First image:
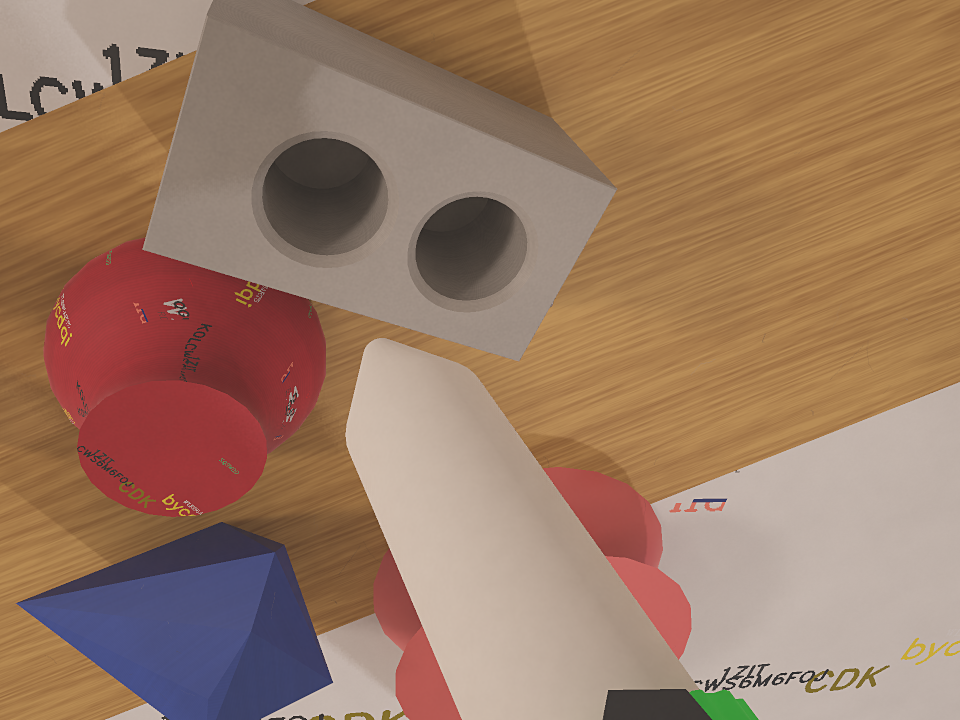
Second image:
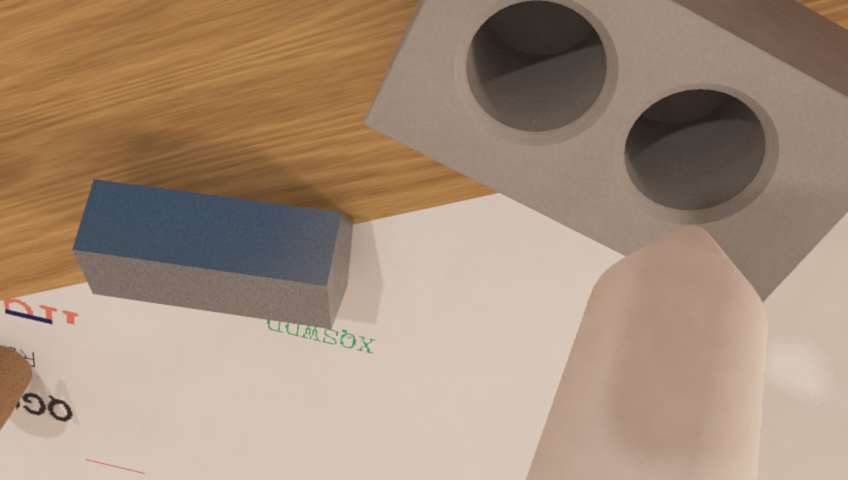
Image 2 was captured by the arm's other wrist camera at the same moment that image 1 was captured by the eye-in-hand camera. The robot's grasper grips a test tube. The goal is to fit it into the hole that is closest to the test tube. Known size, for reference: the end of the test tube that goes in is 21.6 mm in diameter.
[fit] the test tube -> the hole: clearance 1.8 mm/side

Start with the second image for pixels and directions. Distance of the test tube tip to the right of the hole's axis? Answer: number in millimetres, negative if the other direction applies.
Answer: -3
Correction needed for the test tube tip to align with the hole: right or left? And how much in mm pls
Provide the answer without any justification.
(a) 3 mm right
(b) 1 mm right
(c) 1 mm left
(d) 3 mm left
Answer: a
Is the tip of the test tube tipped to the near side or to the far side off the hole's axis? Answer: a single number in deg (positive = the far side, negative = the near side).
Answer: 4.1
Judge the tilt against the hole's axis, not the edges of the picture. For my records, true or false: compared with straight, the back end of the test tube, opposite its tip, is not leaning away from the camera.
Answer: True
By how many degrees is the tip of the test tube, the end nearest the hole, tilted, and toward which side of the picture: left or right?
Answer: 10.7° to the right
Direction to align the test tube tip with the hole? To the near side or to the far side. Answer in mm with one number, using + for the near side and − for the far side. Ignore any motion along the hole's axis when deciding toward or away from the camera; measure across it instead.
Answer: -10
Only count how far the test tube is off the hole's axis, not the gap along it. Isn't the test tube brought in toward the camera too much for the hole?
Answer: Yes
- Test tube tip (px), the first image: (379, 352)
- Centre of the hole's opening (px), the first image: (326, 203)
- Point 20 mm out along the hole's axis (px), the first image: (331, 246)
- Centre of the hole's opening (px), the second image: (694, 157)
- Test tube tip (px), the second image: (691, 241)
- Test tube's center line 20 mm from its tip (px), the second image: (674, 325)
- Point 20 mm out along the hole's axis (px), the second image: (706, 214)
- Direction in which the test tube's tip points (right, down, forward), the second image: [0.34, -0.51, 0.79]
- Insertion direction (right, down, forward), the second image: [0.15, -0.55, 0.82]
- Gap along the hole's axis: 43 mm
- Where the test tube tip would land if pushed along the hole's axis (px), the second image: (669, 110)
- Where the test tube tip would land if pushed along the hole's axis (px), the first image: (360, 240)
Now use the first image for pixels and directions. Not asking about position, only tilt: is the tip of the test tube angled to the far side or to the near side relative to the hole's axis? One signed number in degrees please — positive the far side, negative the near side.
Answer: -0.8
